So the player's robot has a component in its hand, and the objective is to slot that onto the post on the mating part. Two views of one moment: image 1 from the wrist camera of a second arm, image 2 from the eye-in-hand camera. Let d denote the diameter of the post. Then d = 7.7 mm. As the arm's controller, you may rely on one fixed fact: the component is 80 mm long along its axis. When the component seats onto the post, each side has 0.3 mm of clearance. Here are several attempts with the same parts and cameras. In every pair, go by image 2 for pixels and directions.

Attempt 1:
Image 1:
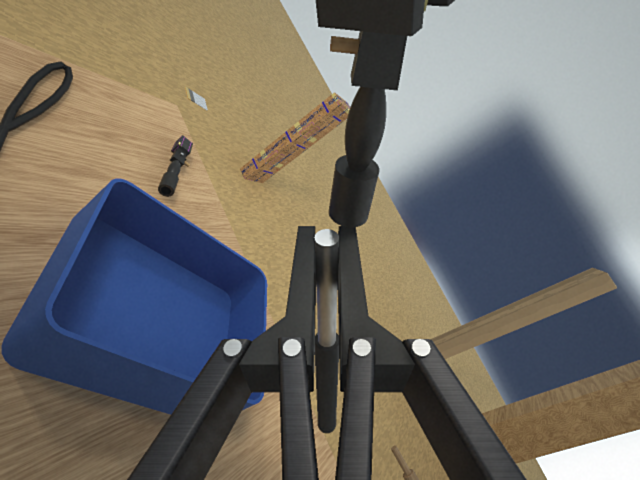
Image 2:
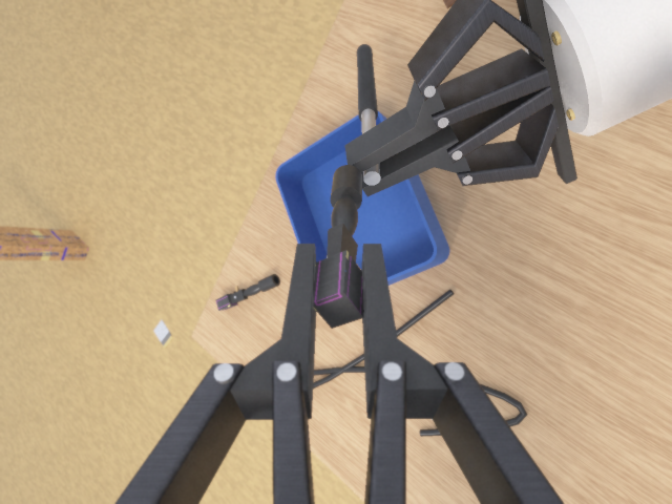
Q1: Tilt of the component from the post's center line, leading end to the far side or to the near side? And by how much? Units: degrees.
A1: Far side, 5.8°

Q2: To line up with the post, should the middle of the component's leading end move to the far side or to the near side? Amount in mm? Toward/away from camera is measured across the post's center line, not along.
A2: Far side, 2.3 mm

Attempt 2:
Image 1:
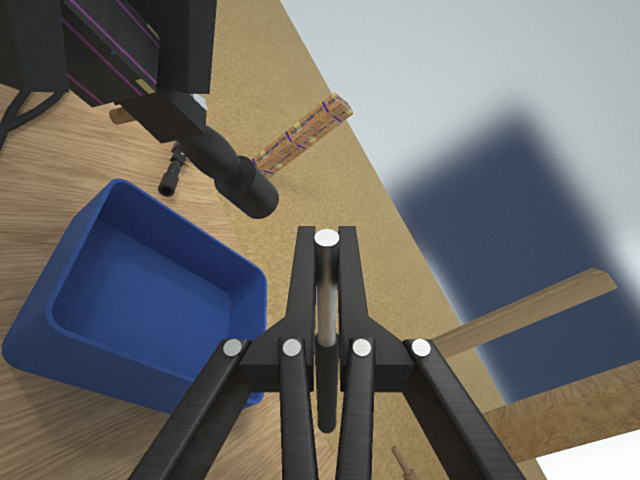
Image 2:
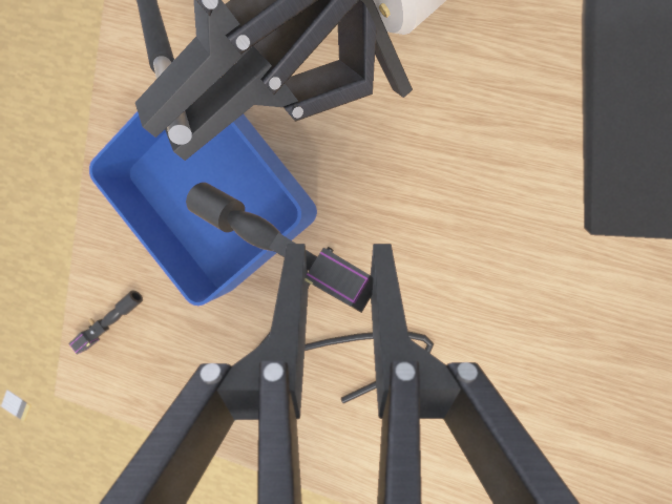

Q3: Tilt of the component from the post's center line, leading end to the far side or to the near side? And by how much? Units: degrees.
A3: Far side, 3.4°

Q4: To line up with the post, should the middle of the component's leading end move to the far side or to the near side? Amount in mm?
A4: Near side, 25.8 mm

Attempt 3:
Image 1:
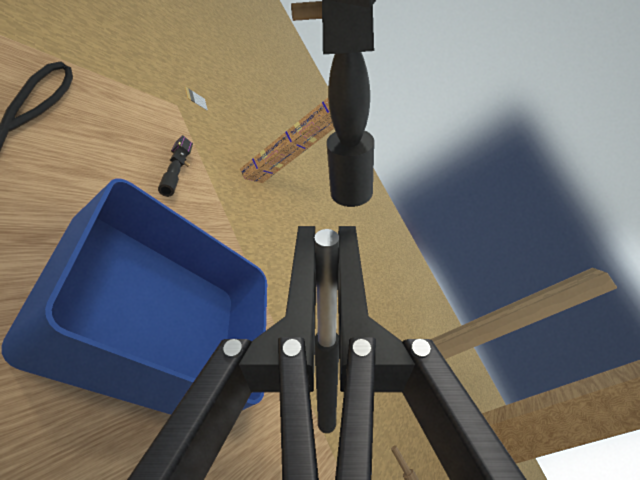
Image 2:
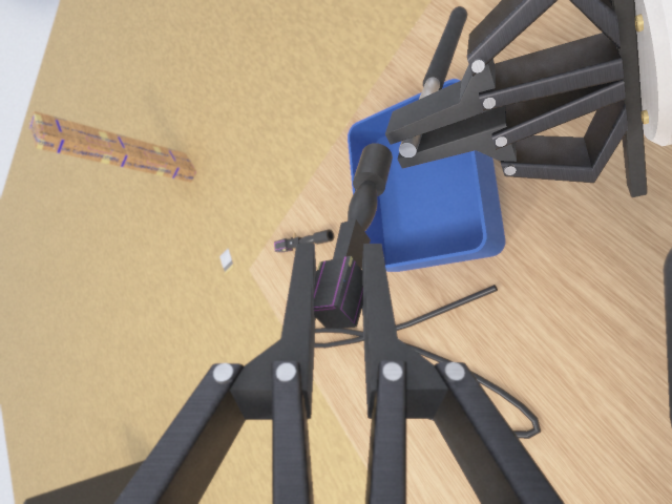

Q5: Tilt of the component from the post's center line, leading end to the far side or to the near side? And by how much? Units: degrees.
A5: 0.0°
